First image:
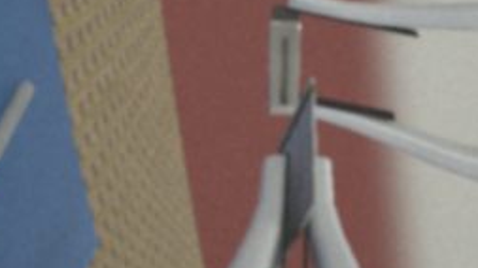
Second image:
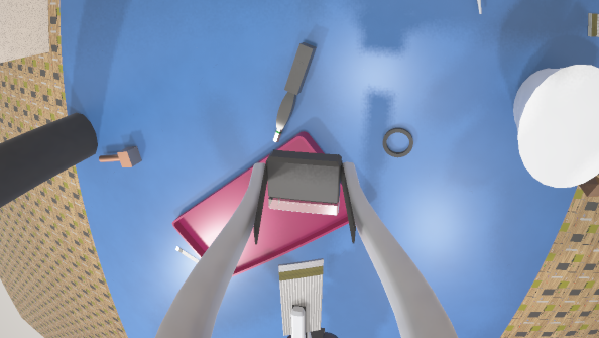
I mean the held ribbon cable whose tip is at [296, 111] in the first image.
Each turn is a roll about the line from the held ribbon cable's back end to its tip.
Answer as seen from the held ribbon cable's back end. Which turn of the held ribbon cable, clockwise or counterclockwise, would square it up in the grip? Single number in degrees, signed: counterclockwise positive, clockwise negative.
23
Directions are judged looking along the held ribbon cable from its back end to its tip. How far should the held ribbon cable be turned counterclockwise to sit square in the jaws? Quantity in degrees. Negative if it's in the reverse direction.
23
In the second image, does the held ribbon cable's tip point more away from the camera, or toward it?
toward
